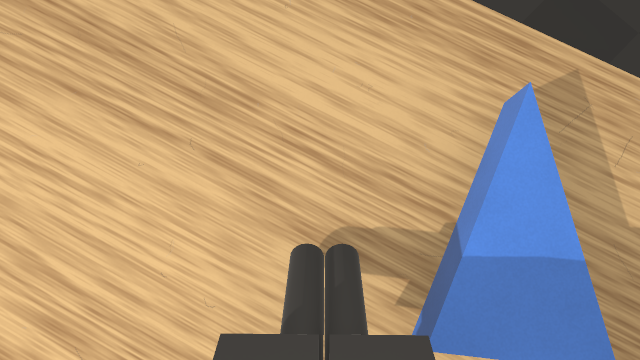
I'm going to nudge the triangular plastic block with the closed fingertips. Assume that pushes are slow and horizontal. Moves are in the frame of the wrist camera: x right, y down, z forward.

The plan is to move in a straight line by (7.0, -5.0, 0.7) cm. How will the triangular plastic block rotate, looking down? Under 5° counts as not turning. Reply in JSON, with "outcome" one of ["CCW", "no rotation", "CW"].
{"outcome": "CW"}

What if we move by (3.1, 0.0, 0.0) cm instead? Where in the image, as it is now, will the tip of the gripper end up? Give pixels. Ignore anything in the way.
(426, 258)
